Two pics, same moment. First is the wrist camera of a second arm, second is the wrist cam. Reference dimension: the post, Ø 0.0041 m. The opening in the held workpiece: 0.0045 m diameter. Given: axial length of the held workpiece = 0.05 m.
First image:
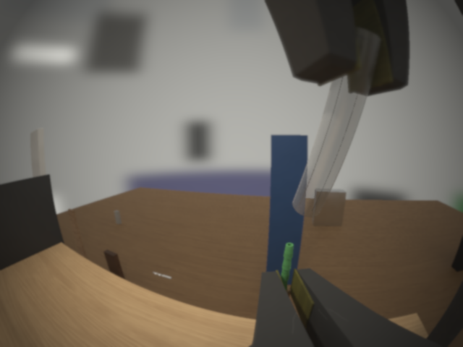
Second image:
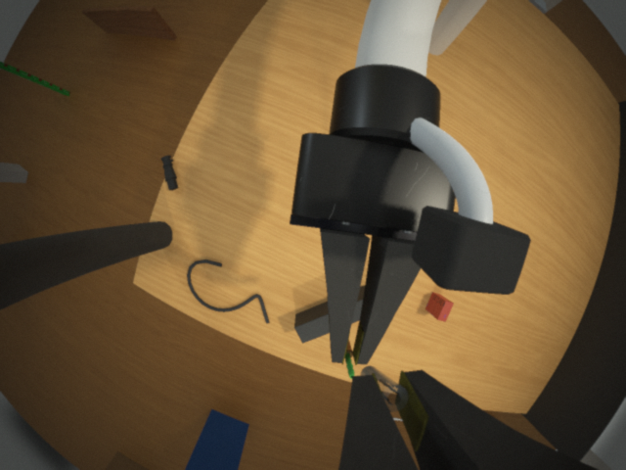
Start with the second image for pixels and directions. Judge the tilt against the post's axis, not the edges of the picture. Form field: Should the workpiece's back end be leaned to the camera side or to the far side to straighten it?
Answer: The back end should be leaned 26° to the far side.
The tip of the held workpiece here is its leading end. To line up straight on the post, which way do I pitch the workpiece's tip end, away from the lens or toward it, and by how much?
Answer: Toward the lens, 26°
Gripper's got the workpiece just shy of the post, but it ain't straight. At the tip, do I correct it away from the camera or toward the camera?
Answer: Toward
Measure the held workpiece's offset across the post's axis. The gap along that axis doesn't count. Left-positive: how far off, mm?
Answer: -9.2 mm
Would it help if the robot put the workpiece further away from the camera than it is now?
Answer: Yes
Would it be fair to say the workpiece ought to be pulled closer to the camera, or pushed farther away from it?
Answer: pushed
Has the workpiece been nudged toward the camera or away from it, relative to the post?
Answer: Toward it
